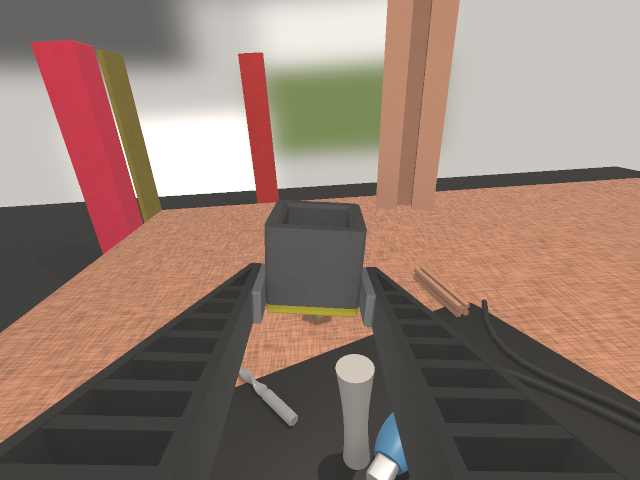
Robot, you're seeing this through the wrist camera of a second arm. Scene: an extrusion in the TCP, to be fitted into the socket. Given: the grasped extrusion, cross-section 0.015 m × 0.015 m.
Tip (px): (403, 201)
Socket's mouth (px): (317, 213)
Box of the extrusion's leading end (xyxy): [375, 194, 432, 211]
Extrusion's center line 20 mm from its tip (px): (410, 129)
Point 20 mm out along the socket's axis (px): (320, 134)
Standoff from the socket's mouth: 1.7 mm
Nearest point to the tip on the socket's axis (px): (317, 207)
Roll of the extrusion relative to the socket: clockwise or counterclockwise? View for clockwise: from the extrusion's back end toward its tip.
Clockwise
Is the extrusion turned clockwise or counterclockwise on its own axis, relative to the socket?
Clockwise
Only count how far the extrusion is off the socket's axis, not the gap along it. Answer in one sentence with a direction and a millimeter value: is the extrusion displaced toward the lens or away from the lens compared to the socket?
It is displaced 13.2 mm away from the lens.
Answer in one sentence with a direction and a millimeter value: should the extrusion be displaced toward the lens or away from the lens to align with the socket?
It should be displaced 13.2 mm toward the lens.
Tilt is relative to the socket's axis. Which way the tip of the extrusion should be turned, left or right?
It should be turned to the left.
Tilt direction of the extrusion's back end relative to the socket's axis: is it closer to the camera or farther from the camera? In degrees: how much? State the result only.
1° closer
